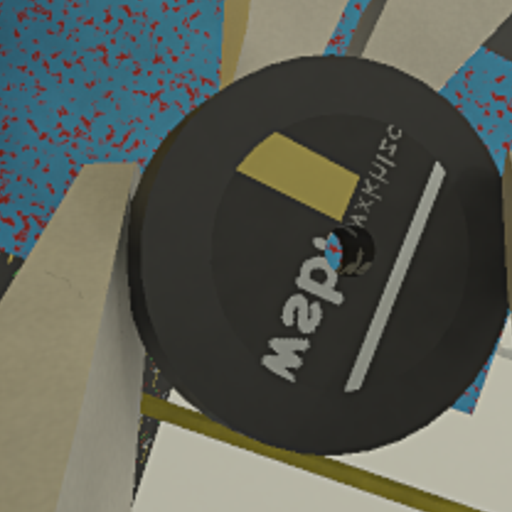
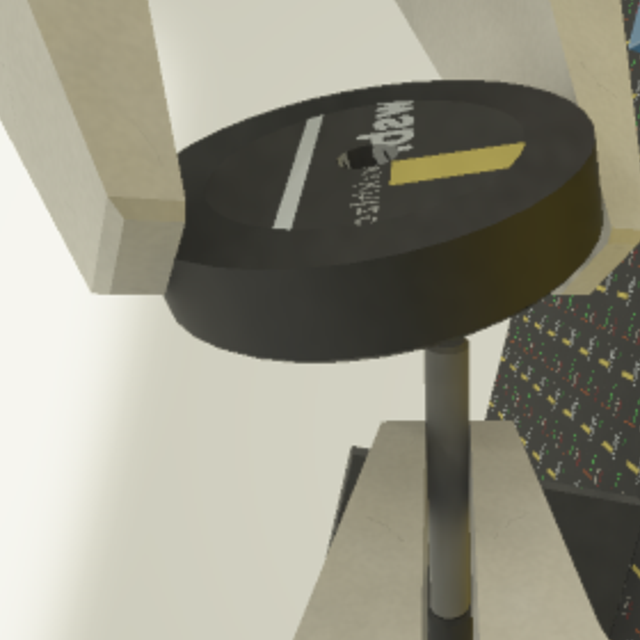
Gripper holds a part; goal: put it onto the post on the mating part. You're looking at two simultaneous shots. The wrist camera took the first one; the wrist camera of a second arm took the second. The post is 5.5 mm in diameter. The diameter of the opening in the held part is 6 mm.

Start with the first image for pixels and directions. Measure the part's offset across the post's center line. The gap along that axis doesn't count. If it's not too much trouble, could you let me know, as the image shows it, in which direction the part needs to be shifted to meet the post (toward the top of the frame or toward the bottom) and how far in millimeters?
Toward the bottom of the frame, 1.9 mm
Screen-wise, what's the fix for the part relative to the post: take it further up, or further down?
Take it further down on the screen.
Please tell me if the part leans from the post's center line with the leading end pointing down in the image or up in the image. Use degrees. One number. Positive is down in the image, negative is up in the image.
0.4
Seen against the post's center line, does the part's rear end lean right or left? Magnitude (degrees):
12.2° right
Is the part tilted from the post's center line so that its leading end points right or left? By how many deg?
12.2° left
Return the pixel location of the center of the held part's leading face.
(318, 252)
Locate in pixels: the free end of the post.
(248, 269)
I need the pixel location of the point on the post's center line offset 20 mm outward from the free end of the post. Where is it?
(266, 267)
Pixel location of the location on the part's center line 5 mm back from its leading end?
(334, 251)
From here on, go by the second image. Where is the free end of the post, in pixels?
(446, 339)
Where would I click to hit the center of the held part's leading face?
(391, 244)
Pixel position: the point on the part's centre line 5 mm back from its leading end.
(379, 199)
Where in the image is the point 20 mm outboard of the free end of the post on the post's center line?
(444, 169)
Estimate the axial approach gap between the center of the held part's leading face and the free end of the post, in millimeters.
13.3
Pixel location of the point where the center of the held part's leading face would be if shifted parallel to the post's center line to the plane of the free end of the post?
(397, 356)
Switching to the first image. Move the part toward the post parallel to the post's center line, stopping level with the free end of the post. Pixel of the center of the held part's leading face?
(301, 255)
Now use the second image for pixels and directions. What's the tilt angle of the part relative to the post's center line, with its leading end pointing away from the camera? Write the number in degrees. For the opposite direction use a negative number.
4.9
